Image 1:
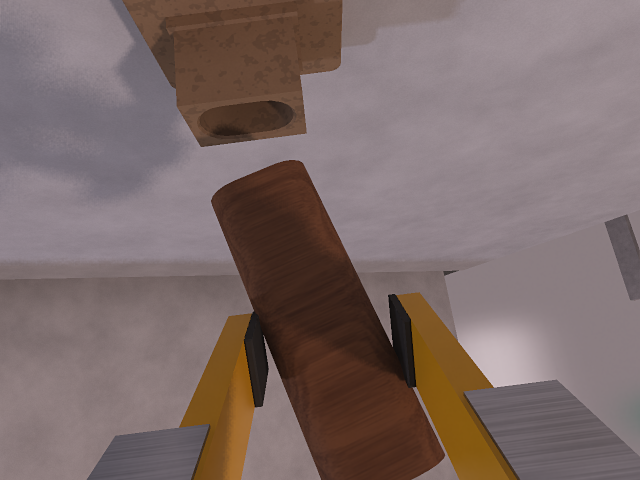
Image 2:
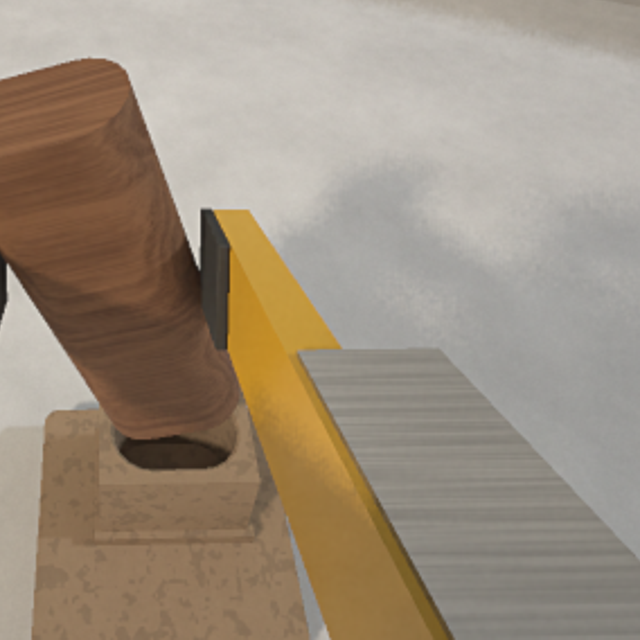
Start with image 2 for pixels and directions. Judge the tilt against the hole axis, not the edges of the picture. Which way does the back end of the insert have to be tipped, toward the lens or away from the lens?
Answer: Away from the lens

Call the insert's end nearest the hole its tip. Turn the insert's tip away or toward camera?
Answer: toward

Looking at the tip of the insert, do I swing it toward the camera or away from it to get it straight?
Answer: Toward

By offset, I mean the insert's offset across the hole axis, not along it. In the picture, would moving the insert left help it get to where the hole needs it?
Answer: No

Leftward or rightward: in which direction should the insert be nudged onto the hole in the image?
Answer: Rightward

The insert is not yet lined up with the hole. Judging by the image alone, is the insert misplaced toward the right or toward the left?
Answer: Toward the left

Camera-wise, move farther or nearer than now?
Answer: Farther

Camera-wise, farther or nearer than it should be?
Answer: Nearer

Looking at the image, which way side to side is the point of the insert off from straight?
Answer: Right
